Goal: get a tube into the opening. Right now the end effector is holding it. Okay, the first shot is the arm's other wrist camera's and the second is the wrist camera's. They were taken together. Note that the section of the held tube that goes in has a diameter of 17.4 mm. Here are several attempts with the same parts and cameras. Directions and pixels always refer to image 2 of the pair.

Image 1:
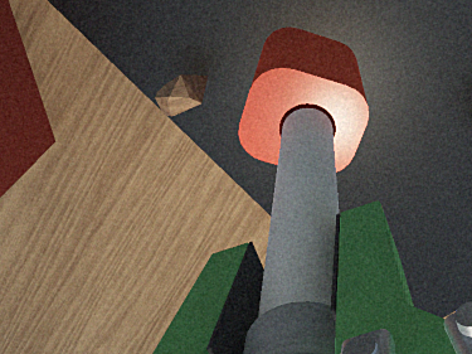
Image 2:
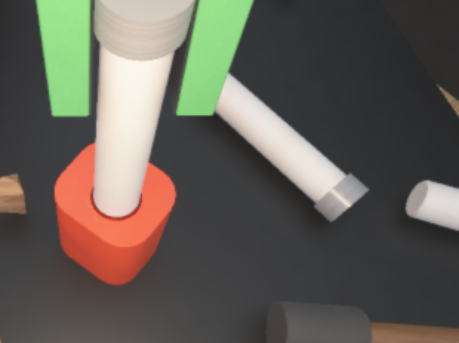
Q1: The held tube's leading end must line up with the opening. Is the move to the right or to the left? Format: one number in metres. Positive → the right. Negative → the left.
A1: 0.000

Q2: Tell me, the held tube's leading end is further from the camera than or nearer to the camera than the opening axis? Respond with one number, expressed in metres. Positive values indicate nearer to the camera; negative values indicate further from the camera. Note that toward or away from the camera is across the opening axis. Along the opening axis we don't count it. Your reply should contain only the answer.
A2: 0.000
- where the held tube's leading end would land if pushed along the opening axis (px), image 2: [116, 197]

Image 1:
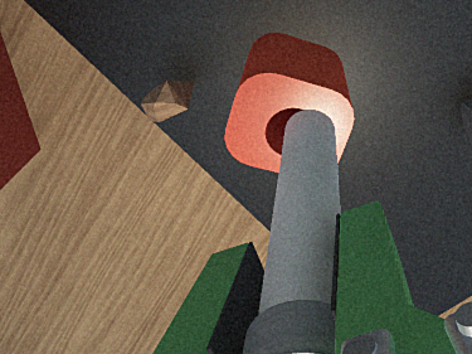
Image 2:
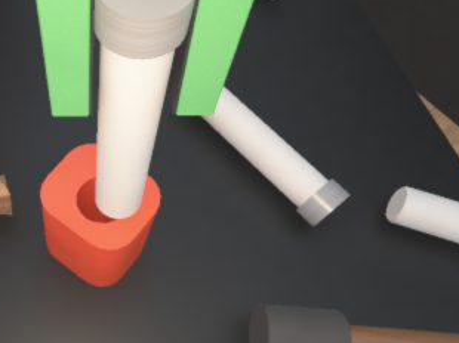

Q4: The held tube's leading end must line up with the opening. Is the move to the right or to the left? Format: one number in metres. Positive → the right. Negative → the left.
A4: -0.006
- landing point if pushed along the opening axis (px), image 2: [117, 200]

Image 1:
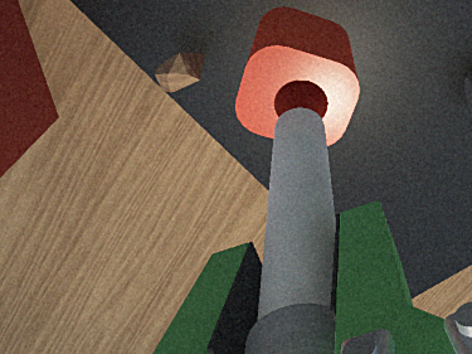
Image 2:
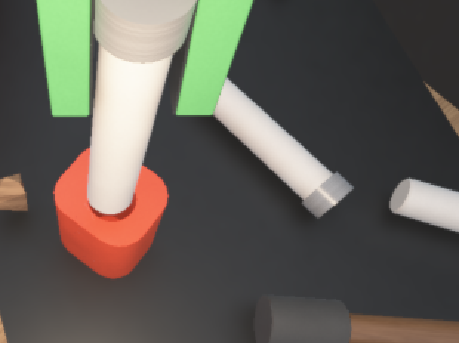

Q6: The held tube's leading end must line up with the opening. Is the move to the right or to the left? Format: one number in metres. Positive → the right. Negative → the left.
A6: 0.001

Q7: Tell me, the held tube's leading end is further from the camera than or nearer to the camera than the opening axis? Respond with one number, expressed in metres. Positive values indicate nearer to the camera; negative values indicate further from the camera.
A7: 0.003
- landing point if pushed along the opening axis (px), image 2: [108, 206]

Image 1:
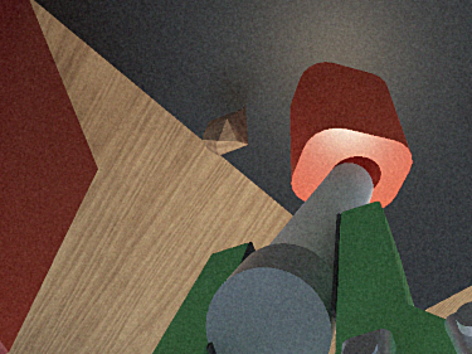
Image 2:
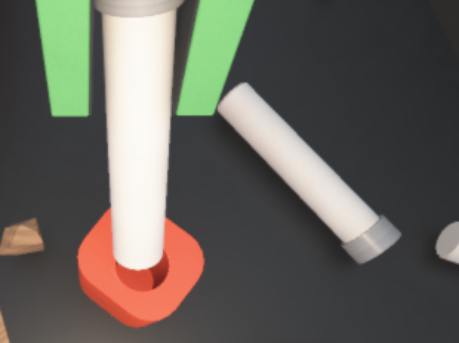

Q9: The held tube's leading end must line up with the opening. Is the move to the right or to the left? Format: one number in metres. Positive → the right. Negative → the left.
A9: 0.002

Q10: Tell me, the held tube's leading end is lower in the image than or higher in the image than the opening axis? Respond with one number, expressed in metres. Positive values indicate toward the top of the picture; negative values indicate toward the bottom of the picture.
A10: 0.003
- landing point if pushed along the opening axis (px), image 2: [135, 256]
